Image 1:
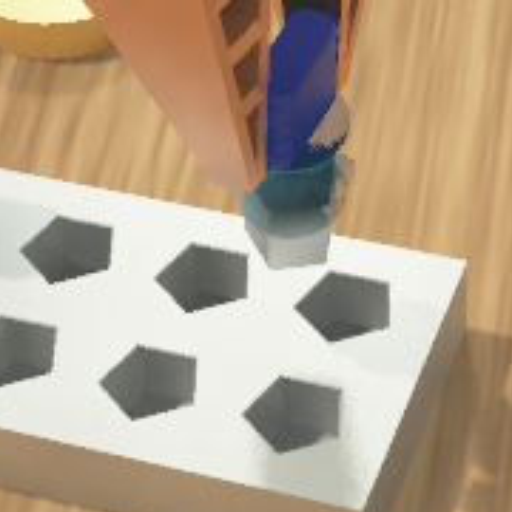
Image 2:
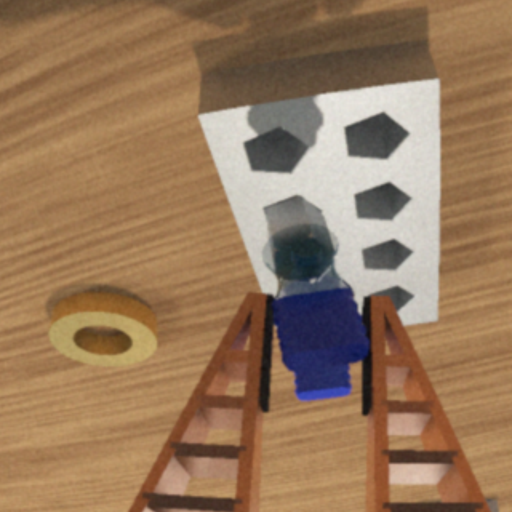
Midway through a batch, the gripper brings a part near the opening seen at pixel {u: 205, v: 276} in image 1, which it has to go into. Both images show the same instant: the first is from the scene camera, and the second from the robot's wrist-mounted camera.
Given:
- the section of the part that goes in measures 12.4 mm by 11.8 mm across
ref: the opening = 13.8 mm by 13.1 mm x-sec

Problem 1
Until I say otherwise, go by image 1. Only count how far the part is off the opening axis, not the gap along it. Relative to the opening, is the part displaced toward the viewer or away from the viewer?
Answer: Toward the viewer
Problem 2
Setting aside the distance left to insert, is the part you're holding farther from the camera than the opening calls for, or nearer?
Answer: Nearer
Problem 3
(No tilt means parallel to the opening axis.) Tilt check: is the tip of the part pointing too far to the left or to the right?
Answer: left
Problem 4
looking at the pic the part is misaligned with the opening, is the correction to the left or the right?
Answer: to the left
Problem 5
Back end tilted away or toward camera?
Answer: toward
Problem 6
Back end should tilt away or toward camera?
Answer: away
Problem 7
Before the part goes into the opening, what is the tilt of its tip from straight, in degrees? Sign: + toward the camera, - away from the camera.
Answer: -10.2°
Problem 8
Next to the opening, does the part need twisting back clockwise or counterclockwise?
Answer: counterclockwise
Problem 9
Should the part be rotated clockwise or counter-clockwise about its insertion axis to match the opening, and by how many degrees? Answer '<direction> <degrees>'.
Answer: counter-clockwise 8.2
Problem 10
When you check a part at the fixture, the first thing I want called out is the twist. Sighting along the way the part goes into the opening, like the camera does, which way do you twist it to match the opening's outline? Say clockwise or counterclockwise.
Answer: counterclockwise
